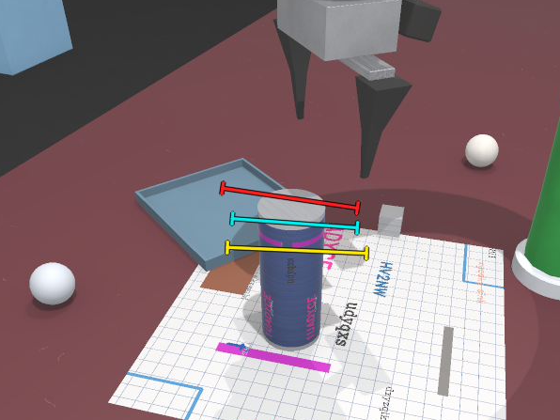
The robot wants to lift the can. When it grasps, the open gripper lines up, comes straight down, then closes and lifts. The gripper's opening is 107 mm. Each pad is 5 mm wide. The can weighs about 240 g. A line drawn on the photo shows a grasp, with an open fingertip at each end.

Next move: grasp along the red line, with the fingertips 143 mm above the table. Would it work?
No
